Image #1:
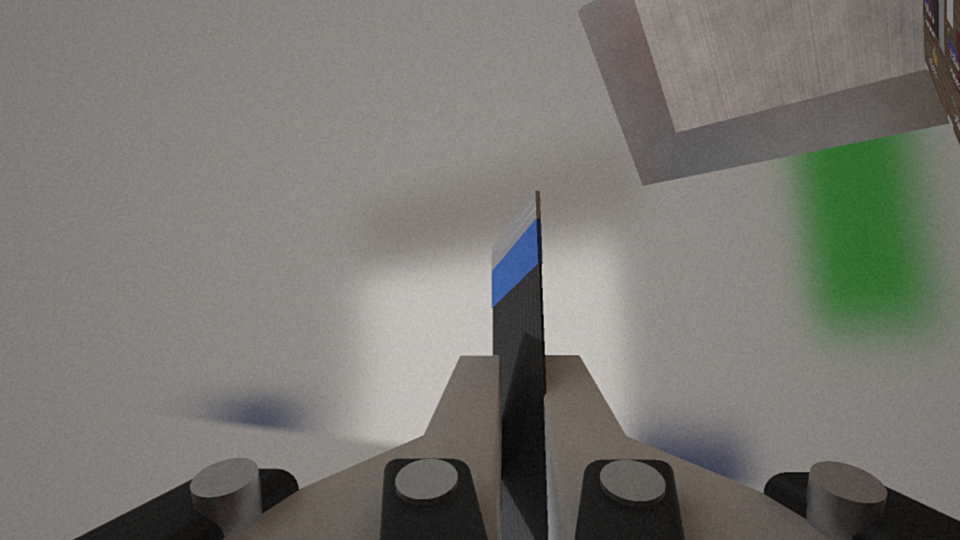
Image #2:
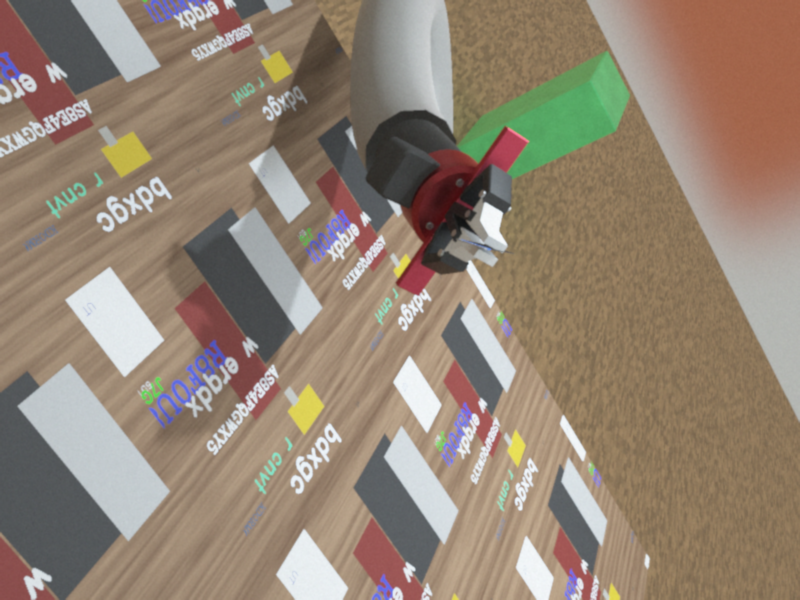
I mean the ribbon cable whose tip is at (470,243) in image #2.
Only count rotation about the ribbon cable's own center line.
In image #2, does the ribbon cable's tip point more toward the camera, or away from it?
Toward
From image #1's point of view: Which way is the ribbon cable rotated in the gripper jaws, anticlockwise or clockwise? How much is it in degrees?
Clockwise, 19.4 degrees
